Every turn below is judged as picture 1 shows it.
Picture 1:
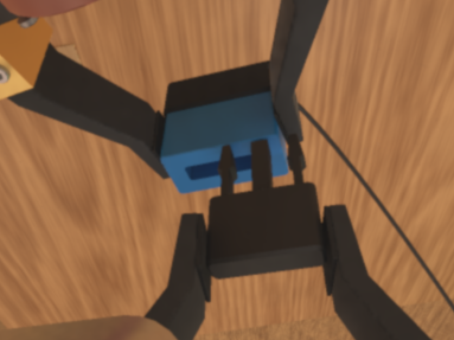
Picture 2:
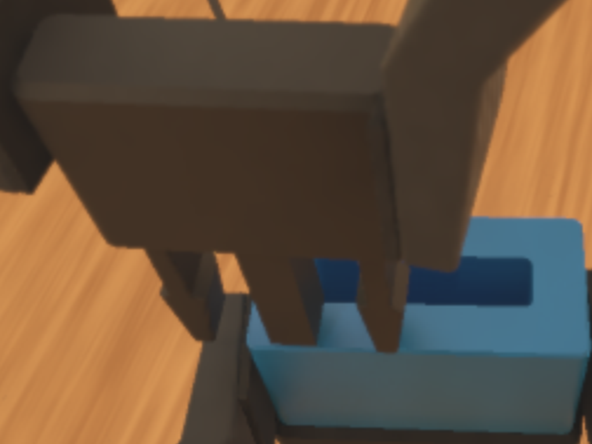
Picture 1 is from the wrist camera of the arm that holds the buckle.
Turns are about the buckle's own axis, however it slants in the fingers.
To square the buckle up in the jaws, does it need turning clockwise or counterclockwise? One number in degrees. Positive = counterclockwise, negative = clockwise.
-9
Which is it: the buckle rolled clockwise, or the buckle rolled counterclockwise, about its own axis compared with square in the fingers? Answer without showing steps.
counterclockwise
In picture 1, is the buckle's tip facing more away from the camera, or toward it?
away
